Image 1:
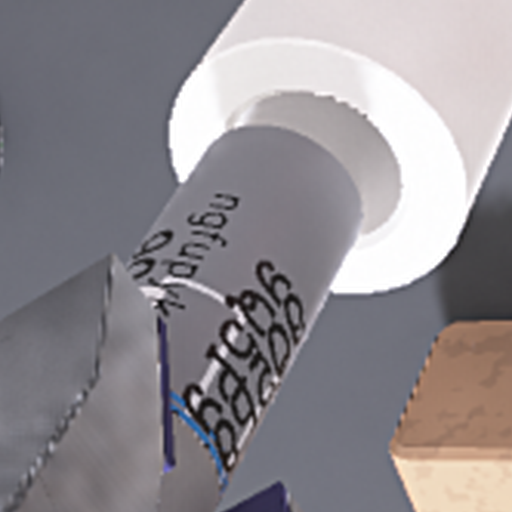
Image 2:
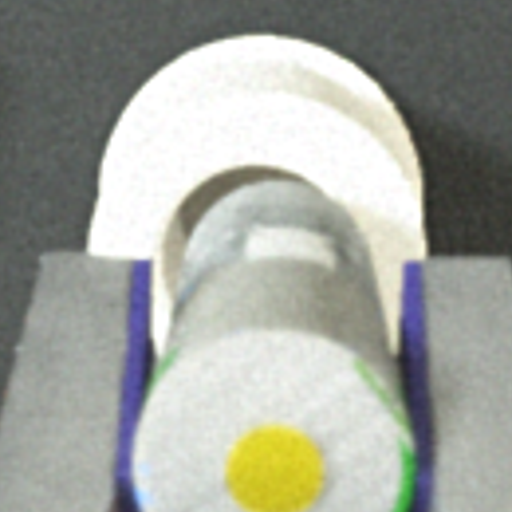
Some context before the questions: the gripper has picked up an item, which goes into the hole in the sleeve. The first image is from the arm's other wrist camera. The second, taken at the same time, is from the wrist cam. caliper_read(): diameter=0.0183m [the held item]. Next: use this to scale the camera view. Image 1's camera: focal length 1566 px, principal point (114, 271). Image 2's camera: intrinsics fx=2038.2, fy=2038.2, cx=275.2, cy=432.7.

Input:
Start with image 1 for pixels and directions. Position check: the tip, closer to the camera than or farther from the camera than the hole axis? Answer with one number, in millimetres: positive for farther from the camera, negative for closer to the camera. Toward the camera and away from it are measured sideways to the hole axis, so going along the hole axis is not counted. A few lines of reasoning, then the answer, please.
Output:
Tip at (279, 195), hole at (312, 174)
Gap along the axis ≈ 6.6 mm
Pushed straight in, it lands at (301, 159)
Its miss has a component of 7.6 px closer to the camera
Scale that way ≈ 7.08 px/mm
Offset = 7.6 / 7.08 = 1.1 mm
Final answer: -1.1
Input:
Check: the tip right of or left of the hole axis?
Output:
Left
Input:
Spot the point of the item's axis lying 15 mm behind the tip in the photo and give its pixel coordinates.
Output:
(225, 287)
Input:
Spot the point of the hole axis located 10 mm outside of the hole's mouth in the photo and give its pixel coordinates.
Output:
(279, 230)
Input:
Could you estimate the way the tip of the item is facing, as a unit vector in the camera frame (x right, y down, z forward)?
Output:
[0.42, -0.62, 0.66]
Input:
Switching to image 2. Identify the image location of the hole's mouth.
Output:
(258, 262)
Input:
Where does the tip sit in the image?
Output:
(278, 275)
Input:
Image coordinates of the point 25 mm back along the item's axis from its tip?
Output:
(277, 333)
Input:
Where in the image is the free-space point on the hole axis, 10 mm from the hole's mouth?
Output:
(256, 283)
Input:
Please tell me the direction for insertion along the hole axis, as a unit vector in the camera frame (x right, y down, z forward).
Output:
[0.00, -0.27, 0.96]
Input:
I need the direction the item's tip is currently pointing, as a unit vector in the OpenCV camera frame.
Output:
[0.01, -0.27, 0.96]
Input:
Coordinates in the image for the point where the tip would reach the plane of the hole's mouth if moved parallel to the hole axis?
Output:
(279, 262)
